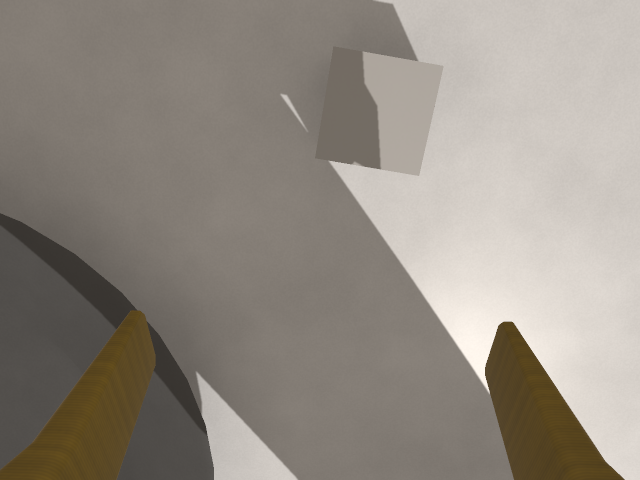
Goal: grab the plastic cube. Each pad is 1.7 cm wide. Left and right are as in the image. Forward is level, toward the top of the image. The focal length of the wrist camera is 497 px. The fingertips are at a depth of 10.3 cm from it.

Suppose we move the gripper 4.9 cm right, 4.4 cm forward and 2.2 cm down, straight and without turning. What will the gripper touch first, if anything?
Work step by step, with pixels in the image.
Path of the gripper's tip: (320, 341) to (538, 120)
Height above the table: 8.9 cm to 6.7 cm
Nothing is in the way.
Answer: Nothing
